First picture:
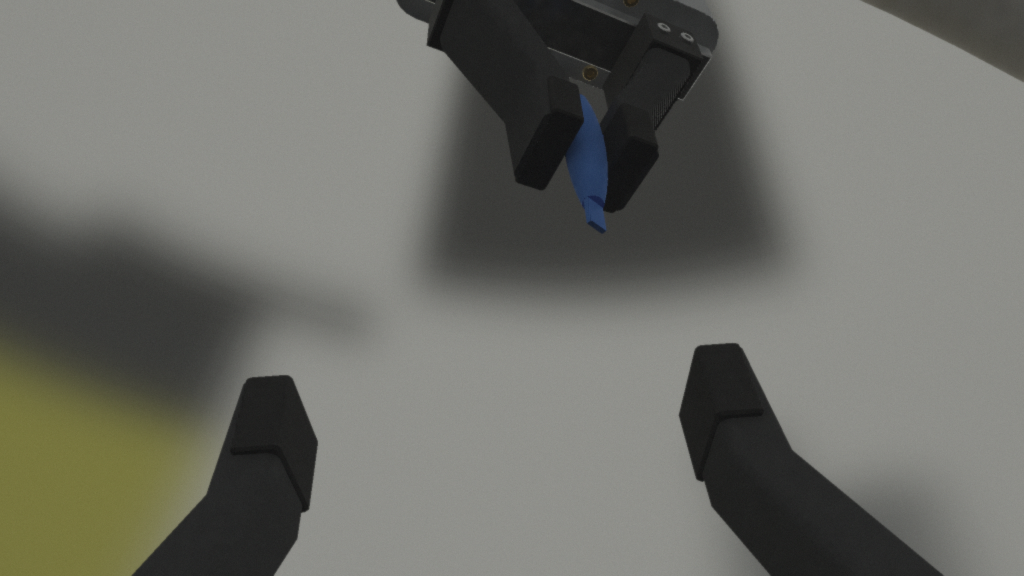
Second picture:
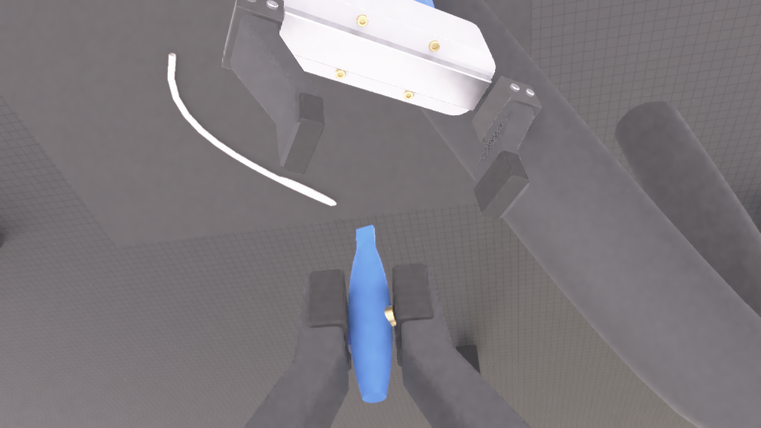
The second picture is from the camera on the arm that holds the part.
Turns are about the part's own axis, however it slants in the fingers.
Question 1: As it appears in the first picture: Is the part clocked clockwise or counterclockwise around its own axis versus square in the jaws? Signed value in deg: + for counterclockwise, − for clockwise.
-18
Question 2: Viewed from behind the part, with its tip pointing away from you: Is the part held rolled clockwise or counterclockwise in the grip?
Counterclockwise
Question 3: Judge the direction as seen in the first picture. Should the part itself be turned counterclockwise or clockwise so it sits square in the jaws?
Counterclockwise
